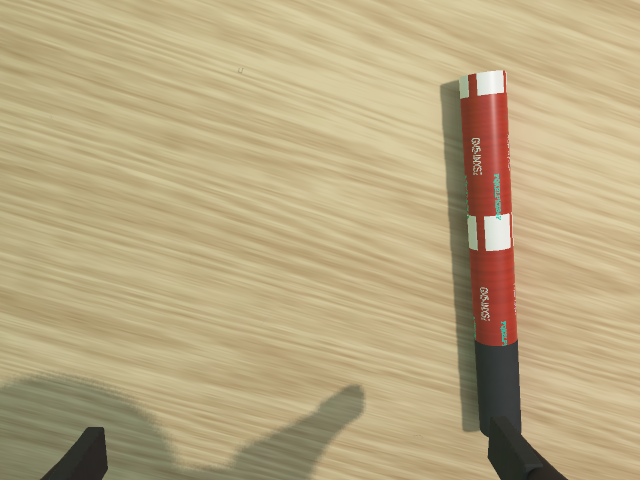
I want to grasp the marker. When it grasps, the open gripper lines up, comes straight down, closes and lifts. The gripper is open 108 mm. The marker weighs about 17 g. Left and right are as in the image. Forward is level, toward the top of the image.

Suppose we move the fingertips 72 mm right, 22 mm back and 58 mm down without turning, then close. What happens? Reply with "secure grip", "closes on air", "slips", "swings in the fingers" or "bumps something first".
secure grip

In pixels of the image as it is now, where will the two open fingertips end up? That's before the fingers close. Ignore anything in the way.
(345, 407) and (605, 401)

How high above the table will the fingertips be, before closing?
6 mm

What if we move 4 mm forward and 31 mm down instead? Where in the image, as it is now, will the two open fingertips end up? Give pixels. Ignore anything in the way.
(140, 383) and (456, 375)

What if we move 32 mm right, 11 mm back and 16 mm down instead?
(229, 446) and (564, 436)
